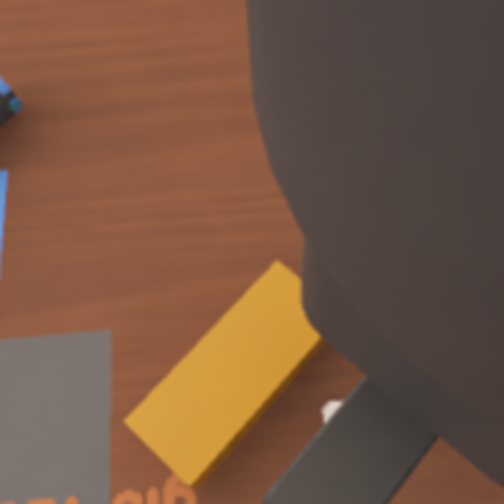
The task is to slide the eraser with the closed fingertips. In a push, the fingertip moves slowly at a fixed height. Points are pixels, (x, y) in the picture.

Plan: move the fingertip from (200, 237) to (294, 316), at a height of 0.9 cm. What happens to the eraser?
It slides, and turns clockwise by about 25° (seen from above).
